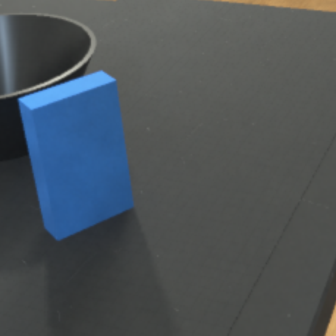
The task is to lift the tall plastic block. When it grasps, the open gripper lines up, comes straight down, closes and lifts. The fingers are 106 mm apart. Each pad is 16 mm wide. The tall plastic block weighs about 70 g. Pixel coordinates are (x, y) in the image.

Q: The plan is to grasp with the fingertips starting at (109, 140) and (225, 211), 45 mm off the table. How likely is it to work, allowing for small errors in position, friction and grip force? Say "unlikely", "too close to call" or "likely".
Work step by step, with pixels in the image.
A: Way in: a finger hits the tall plastic block at (106, 74).
Answer: unlikely
